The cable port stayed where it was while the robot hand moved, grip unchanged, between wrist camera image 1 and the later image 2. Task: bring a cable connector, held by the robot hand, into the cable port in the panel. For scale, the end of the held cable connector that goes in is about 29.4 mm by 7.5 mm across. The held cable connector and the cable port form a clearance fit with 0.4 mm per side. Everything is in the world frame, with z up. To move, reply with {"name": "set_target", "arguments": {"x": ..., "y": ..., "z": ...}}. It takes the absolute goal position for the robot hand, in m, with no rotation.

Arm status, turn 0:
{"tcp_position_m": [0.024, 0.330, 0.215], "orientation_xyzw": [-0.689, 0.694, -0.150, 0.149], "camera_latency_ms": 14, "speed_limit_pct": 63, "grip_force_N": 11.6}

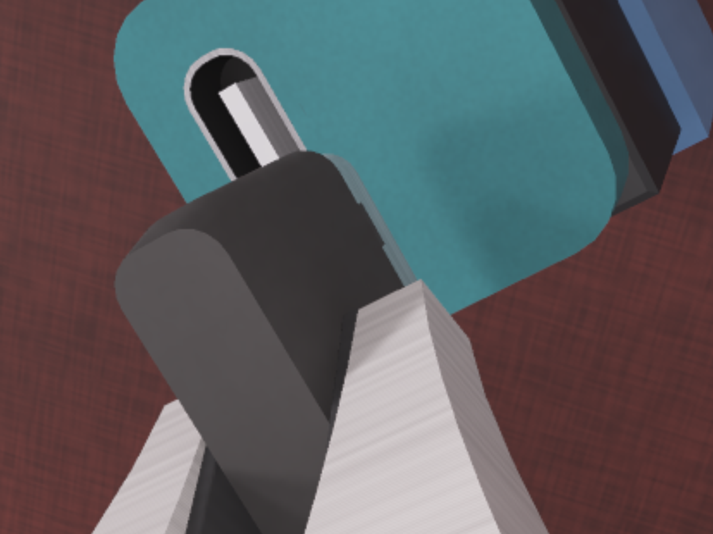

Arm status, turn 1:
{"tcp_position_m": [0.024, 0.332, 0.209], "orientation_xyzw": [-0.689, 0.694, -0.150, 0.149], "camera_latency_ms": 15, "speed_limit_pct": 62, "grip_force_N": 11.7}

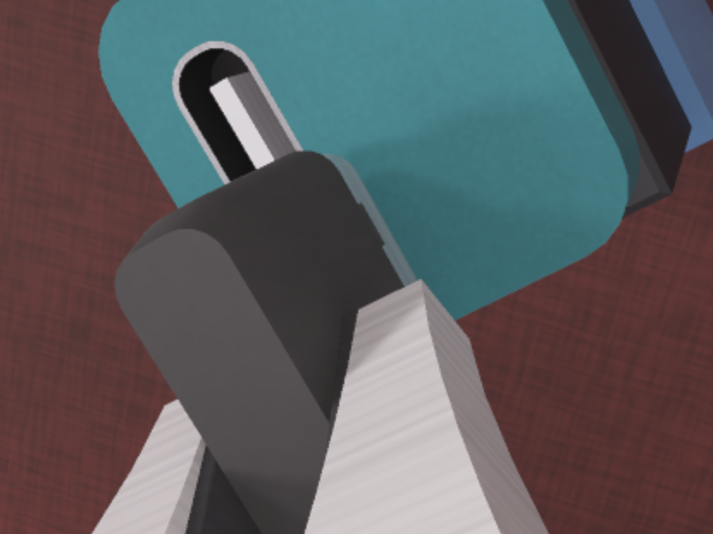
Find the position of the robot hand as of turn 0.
[0.024, 0.330, 0.215]
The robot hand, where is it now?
[0.024, 0.332, 0.209]
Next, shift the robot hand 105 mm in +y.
{"name": "set_target", "arguments": {"x": 0.024, "y": 0.437, "z": 0.209}}
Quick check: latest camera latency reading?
15 ms
